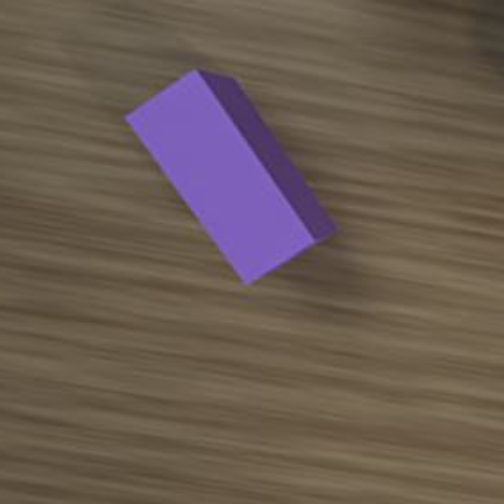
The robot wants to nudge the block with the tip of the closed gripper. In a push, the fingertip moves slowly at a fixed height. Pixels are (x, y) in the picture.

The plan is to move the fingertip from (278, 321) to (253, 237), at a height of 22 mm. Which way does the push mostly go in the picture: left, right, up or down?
up

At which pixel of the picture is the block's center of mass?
(240, 178)

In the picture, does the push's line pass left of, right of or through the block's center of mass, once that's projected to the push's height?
Through it

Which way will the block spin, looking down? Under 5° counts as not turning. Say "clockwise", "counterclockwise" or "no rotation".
no rotation
